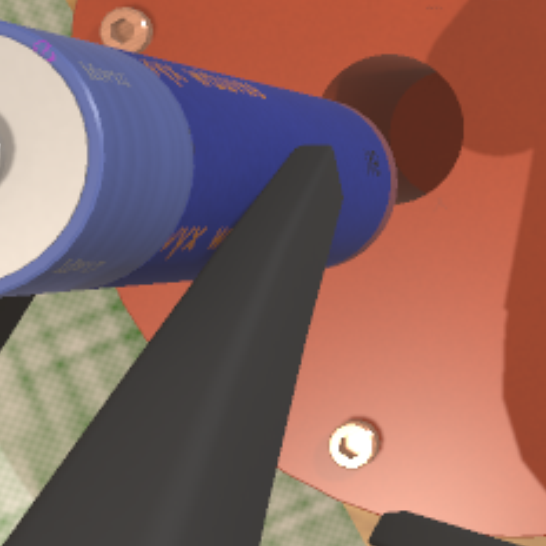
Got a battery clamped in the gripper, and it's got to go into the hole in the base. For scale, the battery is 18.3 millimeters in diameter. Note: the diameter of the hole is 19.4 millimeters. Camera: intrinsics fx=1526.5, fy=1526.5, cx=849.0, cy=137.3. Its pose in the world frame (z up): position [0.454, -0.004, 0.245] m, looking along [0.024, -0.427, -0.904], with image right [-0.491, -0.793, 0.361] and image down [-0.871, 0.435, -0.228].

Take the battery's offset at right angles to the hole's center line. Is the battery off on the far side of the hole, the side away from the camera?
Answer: No

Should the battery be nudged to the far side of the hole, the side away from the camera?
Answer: Yes

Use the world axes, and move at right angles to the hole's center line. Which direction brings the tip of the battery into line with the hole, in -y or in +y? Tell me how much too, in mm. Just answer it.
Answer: -y, 0.9 mm

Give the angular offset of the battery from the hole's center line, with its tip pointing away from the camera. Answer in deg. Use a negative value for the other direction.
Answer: 1

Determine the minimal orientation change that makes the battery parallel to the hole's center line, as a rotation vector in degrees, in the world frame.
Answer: [-2, -1, 1]

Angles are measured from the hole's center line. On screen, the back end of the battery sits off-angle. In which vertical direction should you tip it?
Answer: Down

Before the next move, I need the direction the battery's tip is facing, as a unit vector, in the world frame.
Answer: [-0.02, -0.40, -0.92]

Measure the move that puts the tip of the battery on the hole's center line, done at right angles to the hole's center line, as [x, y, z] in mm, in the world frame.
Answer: [7.0, -0.9, 0.4]

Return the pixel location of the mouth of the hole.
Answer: [388, 129]

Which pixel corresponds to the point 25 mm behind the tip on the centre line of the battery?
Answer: [215, 176]

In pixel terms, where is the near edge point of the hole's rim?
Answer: [463, 131]

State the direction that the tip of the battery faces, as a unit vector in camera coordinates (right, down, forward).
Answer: [0.00, 0.06, 1.00]

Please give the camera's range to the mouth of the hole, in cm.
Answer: 20.5 cm

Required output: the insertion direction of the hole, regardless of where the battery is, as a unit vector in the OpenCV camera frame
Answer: [0.02, 0.02, 1.00]

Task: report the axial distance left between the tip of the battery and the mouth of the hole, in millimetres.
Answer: 33.2 mm

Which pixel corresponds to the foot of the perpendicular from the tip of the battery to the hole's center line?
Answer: [289, 122]

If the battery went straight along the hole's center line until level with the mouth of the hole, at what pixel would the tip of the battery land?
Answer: [408, 180]

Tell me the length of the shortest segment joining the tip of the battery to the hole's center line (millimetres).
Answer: 7.1 mm
